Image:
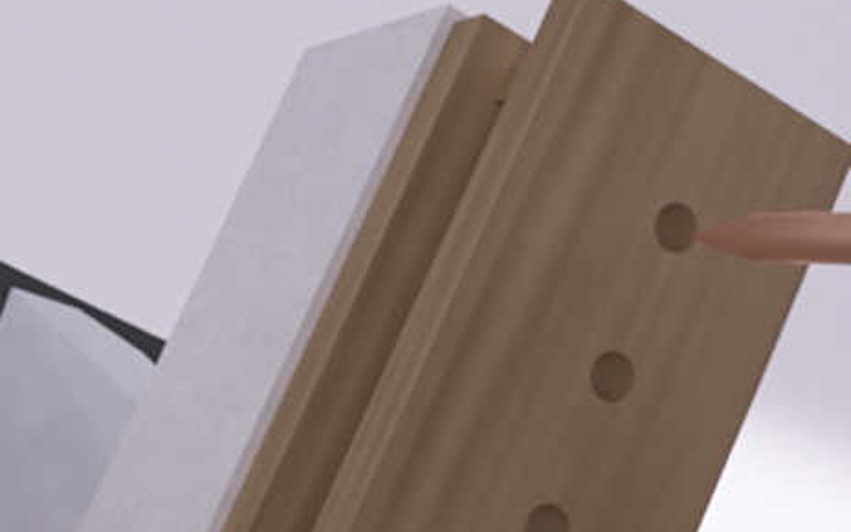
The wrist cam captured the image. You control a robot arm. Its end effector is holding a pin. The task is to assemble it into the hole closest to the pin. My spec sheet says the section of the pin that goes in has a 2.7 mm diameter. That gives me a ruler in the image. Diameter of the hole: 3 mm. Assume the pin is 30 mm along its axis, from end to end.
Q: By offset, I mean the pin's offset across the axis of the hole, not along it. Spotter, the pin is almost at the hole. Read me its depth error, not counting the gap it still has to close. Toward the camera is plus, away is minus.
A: +1 mm
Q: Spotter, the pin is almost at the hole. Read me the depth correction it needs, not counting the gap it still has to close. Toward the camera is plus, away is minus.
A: -1 mm
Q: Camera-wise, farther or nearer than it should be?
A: Nearer
